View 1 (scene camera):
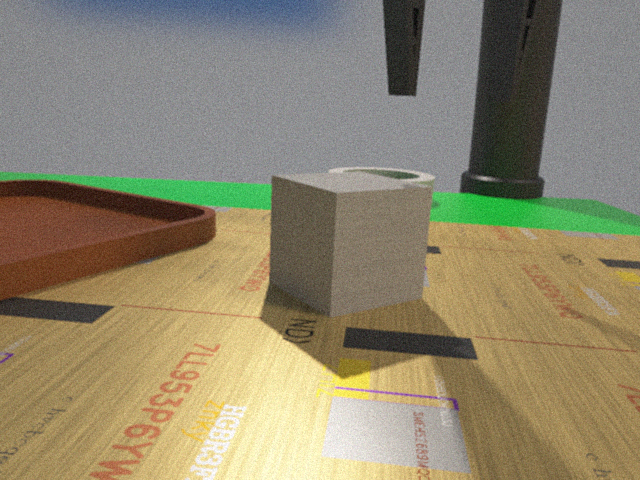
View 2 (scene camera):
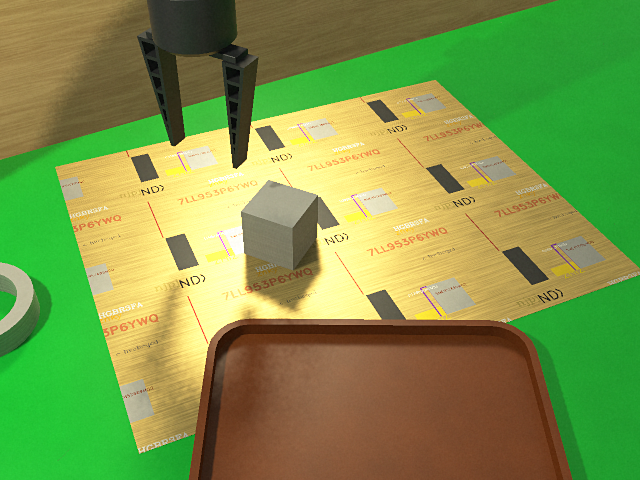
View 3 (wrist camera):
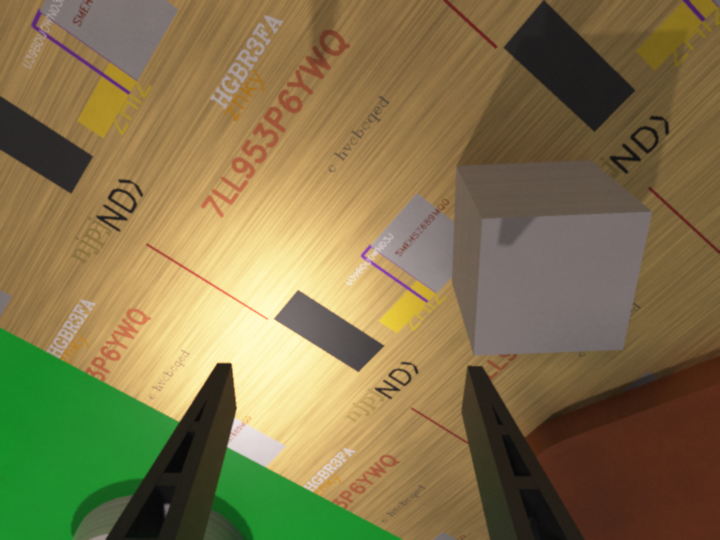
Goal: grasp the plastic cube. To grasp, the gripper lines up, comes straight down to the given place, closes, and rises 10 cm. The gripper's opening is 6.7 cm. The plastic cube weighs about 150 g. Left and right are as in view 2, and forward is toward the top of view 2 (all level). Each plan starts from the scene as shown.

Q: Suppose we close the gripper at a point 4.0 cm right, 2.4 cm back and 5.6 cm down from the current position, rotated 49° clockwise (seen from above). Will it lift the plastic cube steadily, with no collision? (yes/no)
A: no

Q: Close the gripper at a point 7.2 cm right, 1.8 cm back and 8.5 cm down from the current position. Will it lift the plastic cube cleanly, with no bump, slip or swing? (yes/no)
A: yes

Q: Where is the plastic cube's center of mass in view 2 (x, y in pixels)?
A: [280, 224]

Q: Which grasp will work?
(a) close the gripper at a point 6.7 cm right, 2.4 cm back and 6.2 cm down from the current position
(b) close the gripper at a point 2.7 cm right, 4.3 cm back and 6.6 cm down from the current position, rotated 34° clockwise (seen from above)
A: (a)

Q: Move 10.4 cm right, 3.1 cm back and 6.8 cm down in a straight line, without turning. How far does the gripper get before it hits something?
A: About 7.7 cm

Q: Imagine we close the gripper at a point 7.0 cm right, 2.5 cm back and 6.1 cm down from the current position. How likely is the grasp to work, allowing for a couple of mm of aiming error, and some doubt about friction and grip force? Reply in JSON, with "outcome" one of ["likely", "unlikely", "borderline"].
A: {"outcome": "likely"}

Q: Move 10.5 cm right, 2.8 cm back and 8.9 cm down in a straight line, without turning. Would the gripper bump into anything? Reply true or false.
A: true

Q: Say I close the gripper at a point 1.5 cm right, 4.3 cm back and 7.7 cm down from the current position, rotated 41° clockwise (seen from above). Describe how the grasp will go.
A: The fingers miss it, and close on air.

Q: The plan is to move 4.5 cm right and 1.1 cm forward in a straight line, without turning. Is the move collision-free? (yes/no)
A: yes

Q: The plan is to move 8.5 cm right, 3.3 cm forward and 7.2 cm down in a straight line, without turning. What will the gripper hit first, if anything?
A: The plastic cube

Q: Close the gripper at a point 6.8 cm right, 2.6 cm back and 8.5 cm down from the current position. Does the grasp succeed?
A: Yes.

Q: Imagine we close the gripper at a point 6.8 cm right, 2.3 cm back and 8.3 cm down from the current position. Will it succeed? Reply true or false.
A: true

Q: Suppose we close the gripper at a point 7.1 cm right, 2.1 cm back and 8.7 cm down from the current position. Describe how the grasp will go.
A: It's held firmly, and lifts cleanly.
